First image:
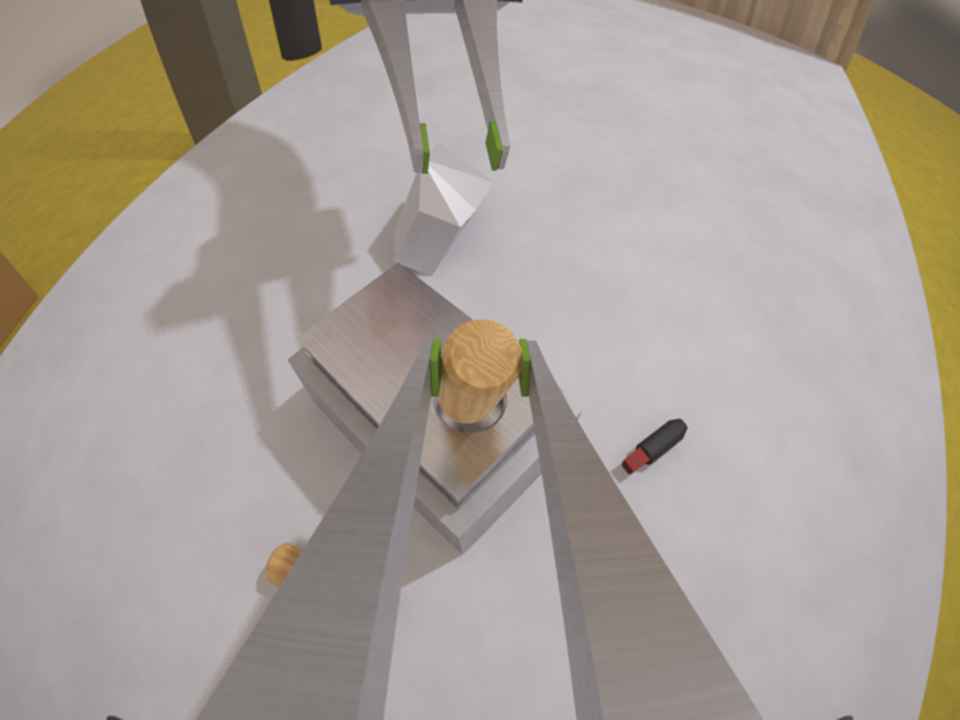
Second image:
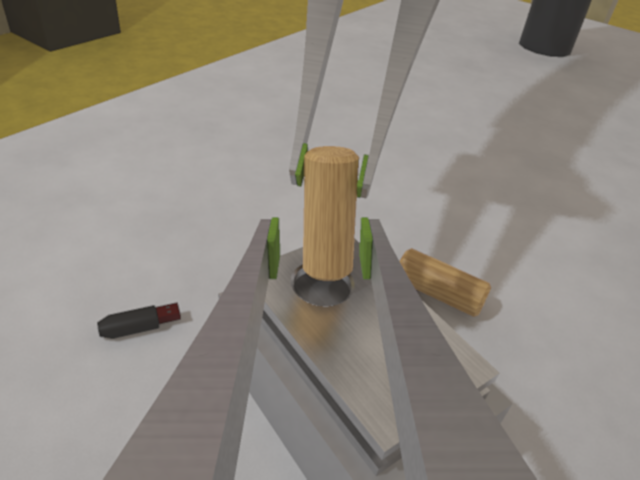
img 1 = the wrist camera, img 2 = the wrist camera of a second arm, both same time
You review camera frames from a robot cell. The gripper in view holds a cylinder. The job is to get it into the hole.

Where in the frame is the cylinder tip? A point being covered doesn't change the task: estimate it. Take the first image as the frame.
(466, 395)
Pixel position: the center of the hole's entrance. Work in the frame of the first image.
(470, 399)
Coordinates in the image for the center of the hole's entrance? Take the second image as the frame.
(322, 282)
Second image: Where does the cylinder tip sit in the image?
(327, 271)
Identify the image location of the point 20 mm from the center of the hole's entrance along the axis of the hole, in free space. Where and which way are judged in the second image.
(327, 249)
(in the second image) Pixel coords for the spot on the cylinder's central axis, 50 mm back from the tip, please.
(331, 162)
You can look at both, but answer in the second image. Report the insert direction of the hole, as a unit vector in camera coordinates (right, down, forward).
[-0.09, 0.76, 0.65]
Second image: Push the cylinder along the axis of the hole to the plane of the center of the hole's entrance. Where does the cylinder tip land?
(326, 280)
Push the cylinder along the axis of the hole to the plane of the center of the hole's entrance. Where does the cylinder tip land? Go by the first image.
(466, 402)
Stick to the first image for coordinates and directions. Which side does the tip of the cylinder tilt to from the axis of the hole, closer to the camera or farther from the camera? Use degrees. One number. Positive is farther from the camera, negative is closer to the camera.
16.3
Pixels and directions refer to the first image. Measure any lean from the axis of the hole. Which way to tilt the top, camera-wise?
Away from the camera.
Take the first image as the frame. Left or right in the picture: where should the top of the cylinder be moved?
Left
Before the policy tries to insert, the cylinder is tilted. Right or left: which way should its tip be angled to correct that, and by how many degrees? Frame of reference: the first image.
Right, 5.9 degrees
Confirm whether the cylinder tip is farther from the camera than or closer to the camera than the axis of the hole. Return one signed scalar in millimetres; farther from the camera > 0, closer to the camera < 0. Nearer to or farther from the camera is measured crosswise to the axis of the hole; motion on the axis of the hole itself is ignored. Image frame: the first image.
-1.3
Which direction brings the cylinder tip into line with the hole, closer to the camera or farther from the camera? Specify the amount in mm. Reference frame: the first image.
Farther, 1.3 mm
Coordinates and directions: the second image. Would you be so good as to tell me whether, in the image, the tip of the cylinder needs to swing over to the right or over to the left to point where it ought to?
It needs to swing 5.3° over to the left.
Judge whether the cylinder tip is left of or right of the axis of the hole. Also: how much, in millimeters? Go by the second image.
Right, 1.4 mm
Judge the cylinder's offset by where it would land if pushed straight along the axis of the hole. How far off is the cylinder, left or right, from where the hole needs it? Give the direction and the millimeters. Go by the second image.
1.4 mm right
